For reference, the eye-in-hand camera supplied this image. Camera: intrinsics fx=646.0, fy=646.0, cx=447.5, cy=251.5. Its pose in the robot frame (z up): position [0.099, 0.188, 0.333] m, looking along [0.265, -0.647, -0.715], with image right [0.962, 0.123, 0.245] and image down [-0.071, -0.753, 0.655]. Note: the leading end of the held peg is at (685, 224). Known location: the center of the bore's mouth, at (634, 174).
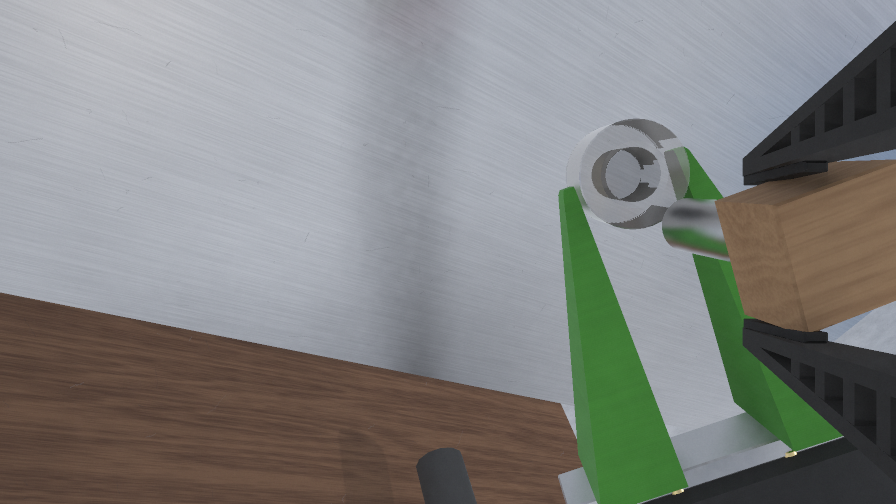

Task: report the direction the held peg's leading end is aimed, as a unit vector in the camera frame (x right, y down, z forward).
[-0.14, -0.11, 0.98]
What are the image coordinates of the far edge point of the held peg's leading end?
(707, 227)
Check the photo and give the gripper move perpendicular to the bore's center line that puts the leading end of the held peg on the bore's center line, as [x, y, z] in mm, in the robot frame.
[-12.5, 9.3, -11.3]
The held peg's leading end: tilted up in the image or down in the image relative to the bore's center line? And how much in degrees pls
down, 2°
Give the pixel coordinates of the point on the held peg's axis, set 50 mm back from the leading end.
(813, 242)
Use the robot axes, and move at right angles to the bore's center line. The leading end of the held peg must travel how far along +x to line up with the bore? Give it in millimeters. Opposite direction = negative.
-12
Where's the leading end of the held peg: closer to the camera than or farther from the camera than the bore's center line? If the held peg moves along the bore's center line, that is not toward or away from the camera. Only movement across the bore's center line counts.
farther
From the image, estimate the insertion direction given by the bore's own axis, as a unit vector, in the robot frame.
[0.30, -0.55, -0.78]
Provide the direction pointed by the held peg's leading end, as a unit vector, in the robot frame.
[0.13, -0.57, -0.81]
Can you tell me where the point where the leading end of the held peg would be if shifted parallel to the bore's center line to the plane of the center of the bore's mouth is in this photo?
(682, 223)
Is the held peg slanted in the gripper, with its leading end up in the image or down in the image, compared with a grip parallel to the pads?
up
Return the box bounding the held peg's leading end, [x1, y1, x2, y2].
[663, 200, 708, 248]
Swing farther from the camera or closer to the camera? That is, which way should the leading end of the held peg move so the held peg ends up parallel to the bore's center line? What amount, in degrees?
farther, 10°
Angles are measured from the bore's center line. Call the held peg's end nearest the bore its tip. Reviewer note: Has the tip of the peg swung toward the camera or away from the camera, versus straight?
The tip has swung 10° toward the camera.
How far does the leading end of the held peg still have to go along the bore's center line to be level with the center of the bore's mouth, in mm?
Unclear when looking along the axis: probably 0 to 5 mm. A look from the side would help.
